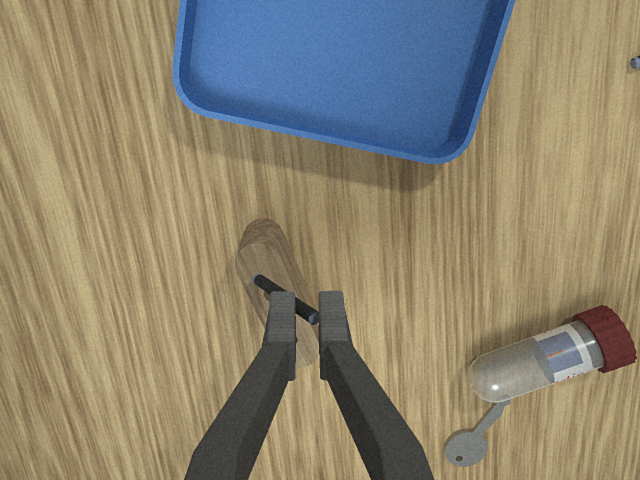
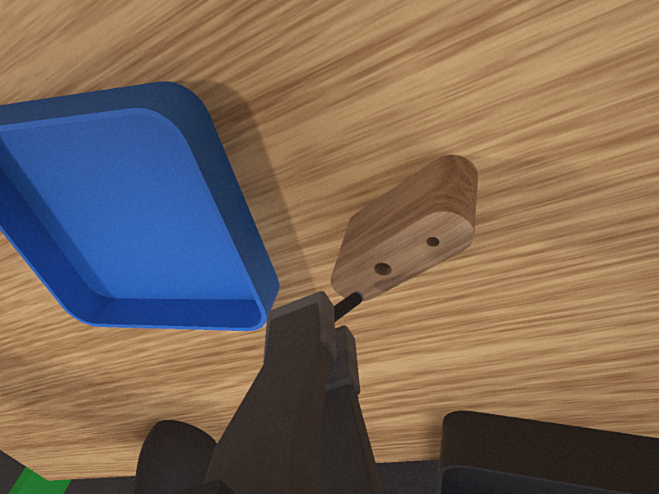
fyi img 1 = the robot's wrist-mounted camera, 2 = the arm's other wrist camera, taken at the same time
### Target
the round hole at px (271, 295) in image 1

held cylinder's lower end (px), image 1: [257, 278]
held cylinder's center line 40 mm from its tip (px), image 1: [309, 314]
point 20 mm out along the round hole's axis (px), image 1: [268, 318]
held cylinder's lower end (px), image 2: [358, 297]
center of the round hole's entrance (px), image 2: [382, 269]
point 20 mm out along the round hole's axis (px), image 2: [373, 310]
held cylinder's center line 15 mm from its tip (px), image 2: [340, 309]
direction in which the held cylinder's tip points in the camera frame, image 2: [0.46, -0.22, 0.86]
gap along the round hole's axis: 7.1 mm
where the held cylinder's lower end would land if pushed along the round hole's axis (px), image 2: [361, 283]
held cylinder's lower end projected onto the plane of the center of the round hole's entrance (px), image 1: [258, 271]
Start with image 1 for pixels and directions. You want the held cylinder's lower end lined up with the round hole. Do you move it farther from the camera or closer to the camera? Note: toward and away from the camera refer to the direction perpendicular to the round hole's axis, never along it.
farther
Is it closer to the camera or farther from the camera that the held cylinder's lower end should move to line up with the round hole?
farther
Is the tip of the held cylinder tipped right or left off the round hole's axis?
left
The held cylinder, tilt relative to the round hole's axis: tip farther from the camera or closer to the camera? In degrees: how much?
farther, 9°
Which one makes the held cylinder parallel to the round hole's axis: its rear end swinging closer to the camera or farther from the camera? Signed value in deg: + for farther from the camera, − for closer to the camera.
9
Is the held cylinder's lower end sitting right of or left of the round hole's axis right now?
left
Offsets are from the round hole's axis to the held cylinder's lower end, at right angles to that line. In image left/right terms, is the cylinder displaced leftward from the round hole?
Yes
